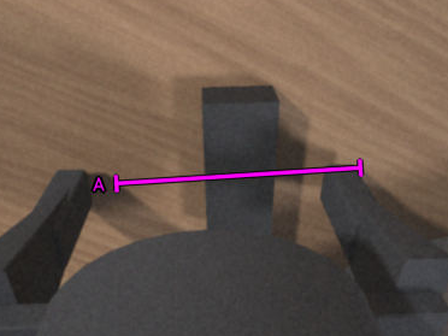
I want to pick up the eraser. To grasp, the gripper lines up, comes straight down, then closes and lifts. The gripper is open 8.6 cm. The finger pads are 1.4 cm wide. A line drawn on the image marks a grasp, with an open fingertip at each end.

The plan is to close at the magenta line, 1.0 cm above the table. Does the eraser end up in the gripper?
Yes
